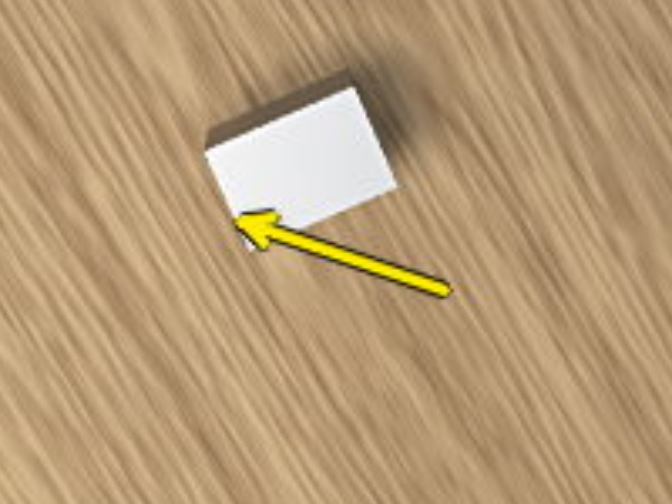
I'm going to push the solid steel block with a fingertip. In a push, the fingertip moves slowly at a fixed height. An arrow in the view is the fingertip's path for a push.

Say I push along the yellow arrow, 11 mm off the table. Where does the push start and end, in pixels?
From (444, 290) to (243, 221)

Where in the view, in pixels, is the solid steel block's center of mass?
(299, 157)

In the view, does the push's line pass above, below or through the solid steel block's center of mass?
Below it

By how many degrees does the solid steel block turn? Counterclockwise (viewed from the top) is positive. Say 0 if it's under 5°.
-29
